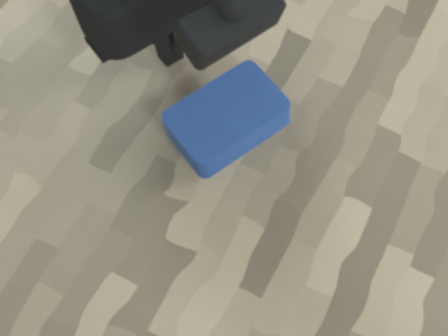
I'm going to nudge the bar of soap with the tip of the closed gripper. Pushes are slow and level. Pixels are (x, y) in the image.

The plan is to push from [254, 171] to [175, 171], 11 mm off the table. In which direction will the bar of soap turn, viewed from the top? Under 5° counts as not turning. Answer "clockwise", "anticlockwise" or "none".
clockwise

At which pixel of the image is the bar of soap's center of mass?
[227, 118]

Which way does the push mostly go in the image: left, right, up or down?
left
